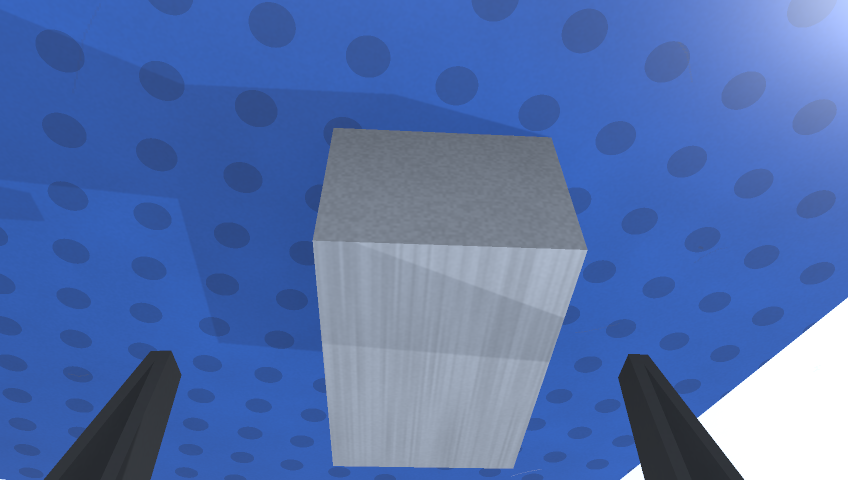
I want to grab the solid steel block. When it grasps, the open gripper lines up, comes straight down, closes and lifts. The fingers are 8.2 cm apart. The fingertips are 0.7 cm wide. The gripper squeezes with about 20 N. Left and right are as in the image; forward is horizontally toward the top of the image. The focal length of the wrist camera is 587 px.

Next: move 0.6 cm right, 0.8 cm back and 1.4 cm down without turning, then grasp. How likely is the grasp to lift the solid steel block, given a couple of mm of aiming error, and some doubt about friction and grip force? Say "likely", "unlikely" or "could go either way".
likely

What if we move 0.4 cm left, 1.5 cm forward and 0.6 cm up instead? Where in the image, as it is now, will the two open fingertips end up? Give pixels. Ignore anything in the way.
[113, 339] and [632, 344]
